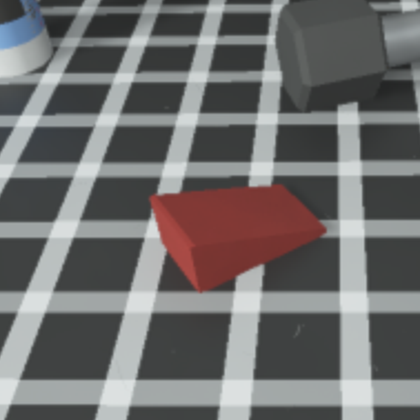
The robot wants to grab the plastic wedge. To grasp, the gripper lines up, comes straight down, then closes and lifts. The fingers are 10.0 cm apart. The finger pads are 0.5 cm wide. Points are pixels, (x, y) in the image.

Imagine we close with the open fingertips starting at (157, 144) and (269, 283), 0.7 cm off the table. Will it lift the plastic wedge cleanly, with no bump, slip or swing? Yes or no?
Yes
